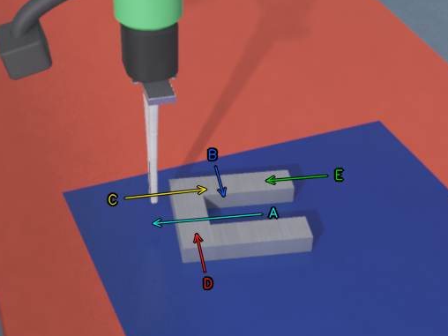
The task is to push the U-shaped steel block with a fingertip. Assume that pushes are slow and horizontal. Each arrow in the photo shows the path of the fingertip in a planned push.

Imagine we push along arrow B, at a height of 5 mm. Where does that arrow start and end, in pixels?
From (215, 166) to (223, 195)

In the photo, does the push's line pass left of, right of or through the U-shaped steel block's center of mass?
Through it

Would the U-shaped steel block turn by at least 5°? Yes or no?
No
